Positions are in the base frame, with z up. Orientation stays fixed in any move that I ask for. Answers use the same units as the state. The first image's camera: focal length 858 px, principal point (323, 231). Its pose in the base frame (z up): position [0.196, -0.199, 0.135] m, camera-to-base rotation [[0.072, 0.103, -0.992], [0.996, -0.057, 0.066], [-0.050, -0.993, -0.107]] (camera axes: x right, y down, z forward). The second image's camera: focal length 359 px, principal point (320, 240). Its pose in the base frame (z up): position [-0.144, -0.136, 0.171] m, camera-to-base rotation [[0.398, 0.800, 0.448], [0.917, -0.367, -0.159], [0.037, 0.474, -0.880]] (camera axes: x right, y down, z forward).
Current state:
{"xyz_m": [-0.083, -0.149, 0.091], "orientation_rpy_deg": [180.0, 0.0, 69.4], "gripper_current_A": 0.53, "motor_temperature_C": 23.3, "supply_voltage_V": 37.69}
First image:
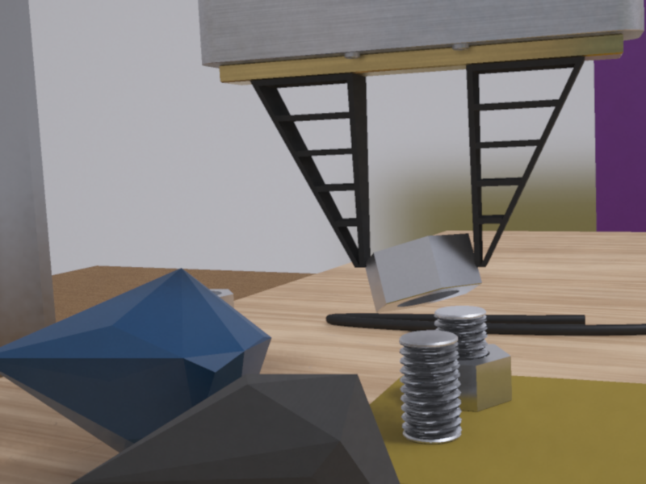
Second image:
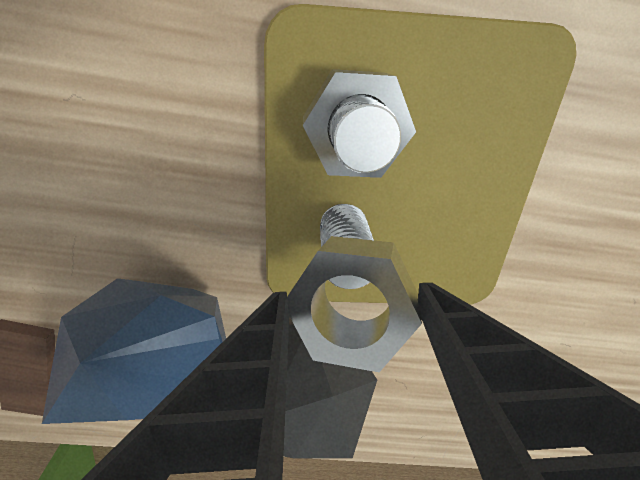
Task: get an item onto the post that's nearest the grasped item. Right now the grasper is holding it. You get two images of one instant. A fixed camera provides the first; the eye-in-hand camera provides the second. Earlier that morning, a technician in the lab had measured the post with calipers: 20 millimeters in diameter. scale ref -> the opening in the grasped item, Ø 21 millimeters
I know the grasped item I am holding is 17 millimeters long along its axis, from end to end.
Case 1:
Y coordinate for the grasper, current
-0.149
